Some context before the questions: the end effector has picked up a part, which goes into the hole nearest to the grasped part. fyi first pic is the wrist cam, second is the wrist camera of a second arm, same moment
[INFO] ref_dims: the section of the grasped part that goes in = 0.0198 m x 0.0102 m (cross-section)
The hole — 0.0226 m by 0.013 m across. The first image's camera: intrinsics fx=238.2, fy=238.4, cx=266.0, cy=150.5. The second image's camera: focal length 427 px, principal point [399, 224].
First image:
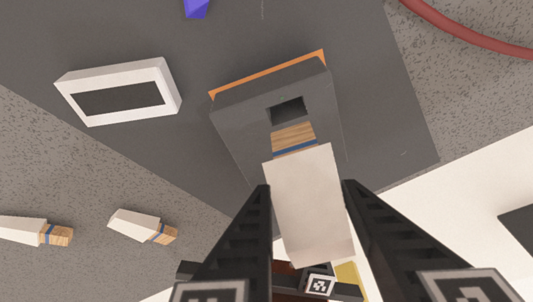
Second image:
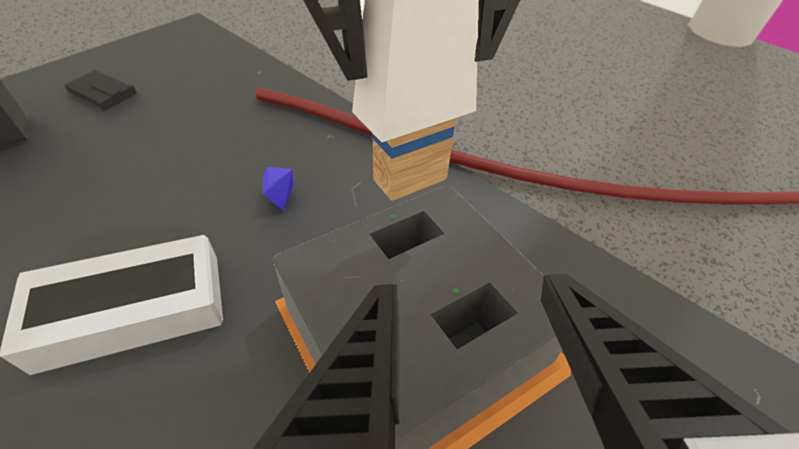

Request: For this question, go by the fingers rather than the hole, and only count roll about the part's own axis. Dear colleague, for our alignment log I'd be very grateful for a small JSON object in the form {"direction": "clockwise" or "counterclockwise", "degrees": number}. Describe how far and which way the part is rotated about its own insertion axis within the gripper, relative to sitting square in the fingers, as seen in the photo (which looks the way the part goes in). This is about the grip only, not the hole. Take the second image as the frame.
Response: {"direction": "counterclockwise", "degrees": 16}

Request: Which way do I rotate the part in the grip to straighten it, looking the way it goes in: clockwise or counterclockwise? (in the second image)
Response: clockwise

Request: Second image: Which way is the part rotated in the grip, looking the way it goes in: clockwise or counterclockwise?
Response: counterclockwise
